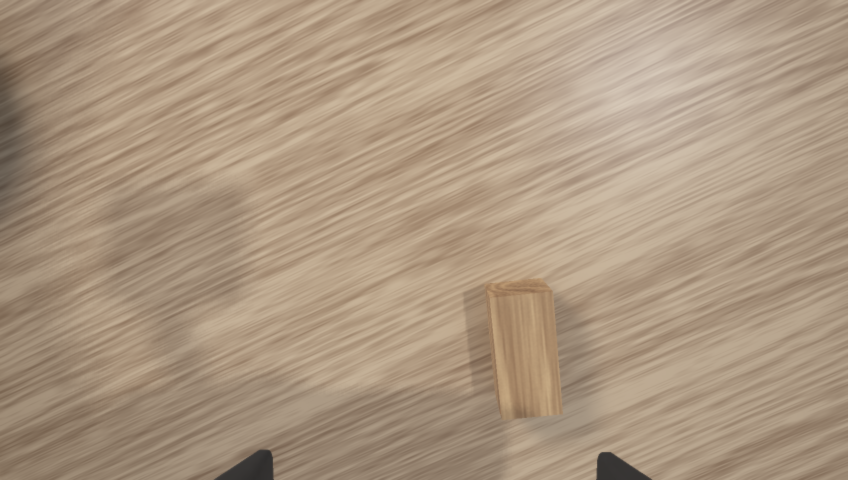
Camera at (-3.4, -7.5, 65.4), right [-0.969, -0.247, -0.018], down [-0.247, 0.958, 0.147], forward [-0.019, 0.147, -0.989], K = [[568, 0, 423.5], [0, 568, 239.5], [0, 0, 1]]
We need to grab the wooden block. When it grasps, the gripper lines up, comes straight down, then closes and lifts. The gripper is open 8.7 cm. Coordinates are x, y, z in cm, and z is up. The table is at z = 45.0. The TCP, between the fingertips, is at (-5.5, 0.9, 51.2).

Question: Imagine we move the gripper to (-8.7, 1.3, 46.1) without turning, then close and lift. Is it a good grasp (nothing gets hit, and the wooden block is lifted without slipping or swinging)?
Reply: No
